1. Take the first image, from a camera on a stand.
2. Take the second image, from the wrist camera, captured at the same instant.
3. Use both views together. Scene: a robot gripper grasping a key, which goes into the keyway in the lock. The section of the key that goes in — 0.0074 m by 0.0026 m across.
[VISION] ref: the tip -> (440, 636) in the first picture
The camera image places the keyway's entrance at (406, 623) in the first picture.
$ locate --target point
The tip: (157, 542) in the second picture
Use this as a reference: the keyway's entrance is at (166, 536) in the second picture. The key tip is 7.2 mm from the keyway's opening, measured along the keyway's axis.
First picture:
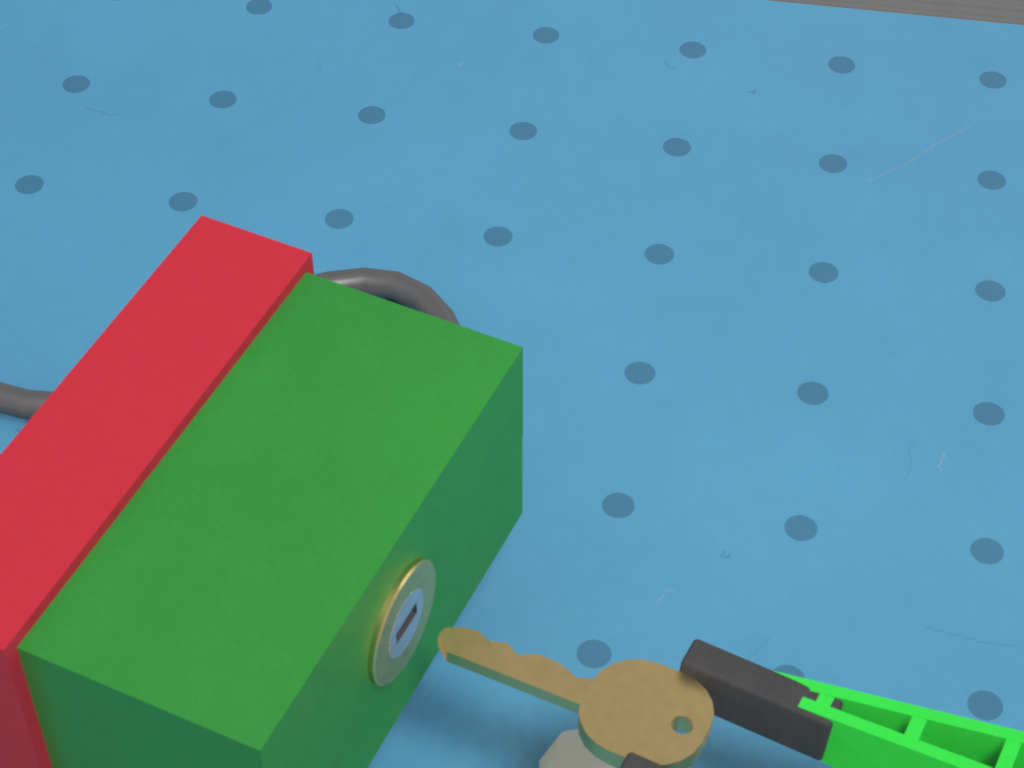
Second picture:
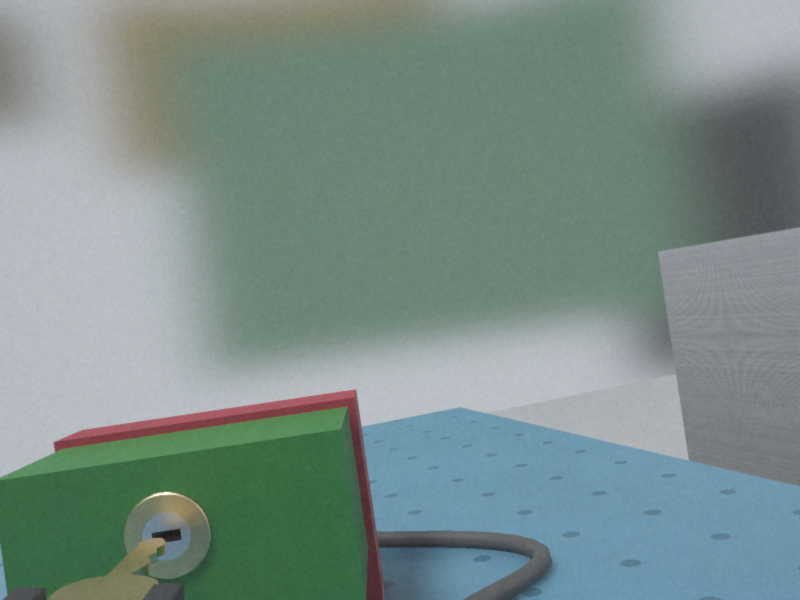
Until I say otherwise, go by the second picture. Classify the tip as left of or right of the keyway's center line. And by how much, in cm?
0.04 cm left
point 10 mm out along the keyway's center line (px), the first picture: (455, 642)
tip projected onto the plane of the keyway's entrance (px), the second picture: (165, 534)
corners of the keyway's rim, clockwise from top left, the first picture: (416, 601), (416, 612), (396, 645), (395, 634)
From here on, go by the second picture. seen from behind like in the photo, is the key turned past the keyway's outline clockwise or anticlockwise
clockwise
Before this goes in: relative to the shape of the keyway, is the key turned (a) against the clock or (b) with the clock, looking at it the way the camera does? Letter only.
b
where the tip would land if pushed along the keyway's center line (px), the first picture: (405, 622)
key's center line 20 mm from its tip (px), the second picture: (133, 569)
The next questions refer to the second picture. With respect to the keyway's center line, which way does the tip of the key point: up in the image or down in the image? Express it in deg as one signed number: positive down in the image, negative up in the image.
0
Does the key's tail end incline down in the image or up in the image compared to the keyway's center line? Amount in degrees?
0 degrees
